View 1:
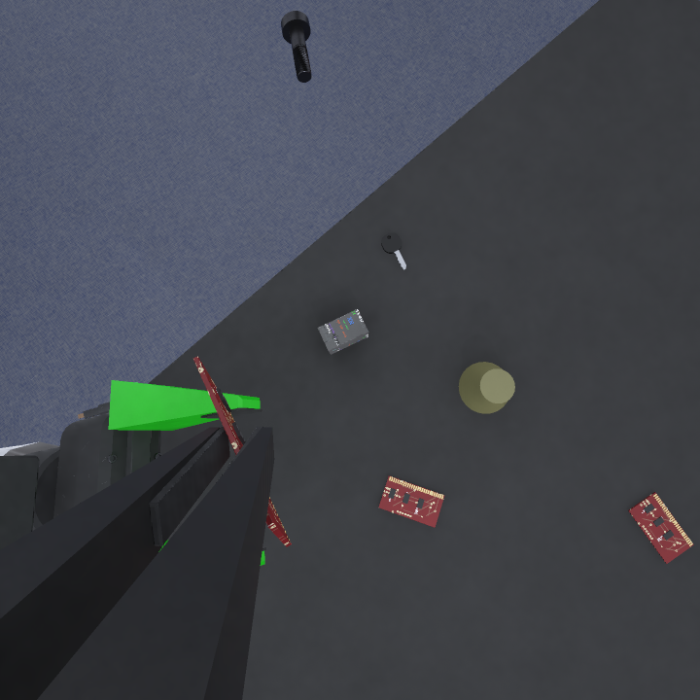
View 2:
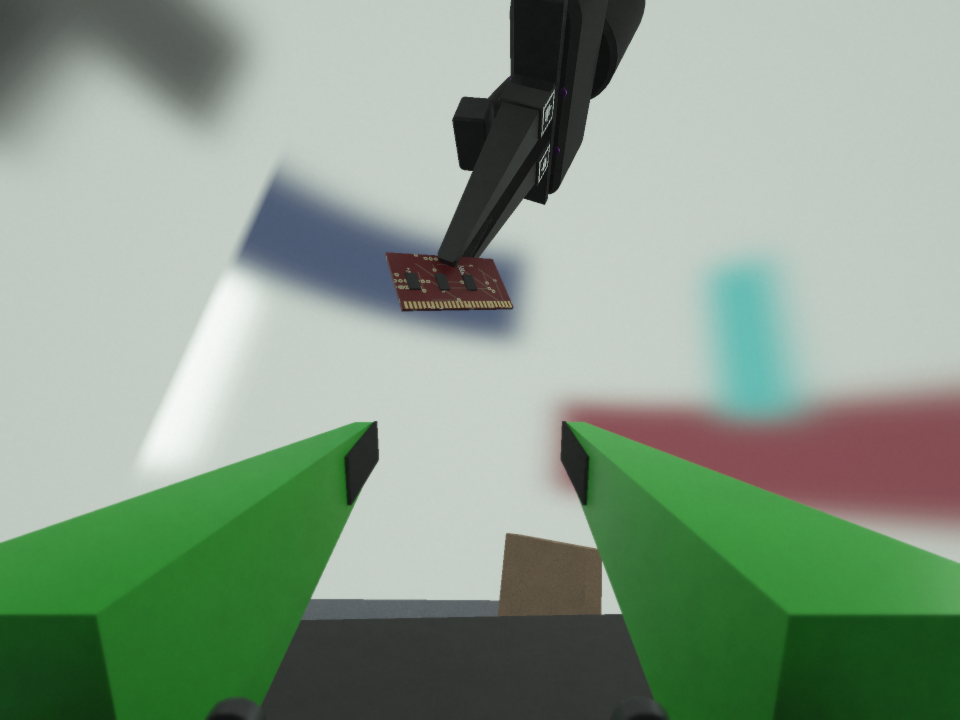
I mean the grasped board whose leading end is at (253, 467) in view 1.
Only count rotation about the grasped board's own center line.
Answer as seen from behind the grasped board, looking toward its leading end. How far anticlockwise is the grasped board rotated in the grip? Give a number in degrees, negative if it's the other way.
+31.3
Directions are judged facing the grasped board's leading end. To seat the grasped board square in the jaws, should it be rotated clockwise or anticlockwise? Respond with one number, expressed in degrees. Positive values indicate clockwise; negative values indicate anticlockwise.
-31.3
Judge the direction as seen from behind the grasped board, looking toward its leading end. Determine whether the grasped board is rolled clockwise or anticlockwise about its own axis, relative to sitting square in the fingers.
Anticlockwise
